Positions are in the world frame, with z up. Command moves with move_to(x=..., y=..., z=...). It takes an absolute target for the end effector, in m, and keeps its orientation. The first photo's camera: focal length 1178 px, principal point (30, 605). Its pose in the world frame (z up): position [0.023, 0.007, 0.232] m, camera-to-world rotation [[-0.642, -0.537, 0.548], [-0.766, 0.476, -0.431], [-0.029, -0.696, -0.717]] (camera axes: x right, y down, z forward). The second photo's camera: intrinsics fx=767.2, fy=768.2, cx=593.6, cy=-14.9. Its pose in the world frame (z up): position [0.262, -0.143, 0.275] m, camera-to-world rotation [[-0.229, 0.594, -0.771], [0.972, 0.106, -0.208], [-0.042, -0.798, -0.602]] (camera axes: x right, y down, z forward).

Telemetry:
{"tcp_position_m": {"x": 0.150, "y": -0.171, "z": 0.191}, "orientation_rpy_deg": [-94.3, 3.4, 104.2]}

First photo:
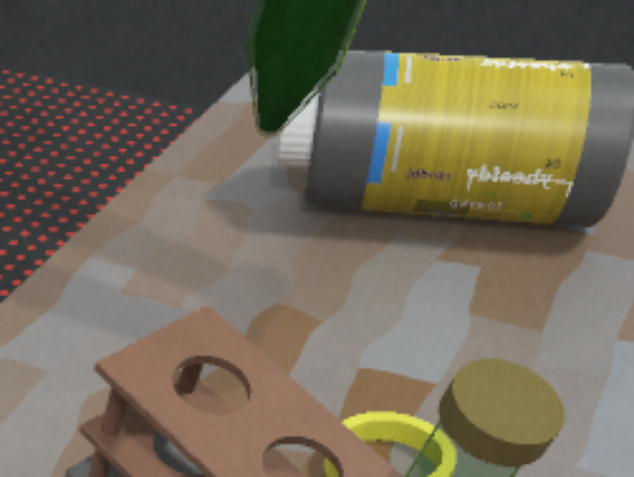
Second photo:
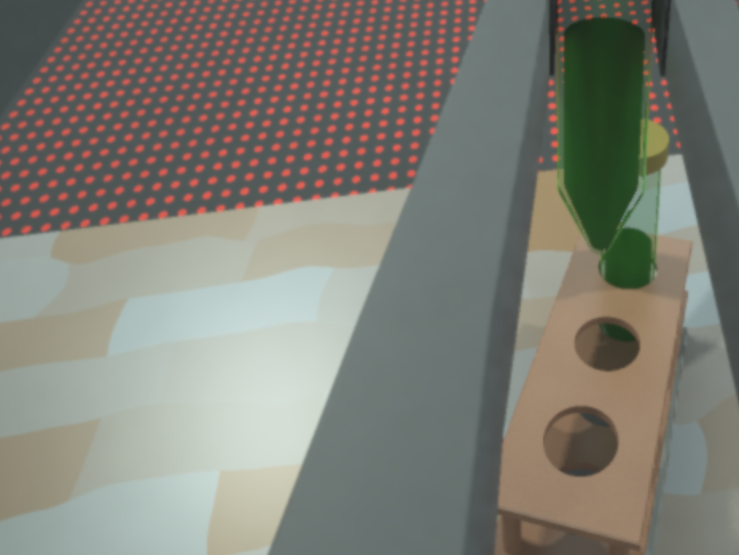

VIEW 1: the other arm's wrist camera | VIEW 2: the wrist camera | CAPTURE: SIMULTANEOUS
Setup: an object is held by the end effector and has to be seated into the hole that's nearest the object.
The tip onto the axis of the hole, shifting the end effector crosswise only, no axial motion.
move_to(x=0.145, y=-0.176, z=0.190)
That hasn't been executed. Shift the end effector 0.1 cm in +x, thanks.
move_to(x=0.151, y=-0.171, z=0.191)
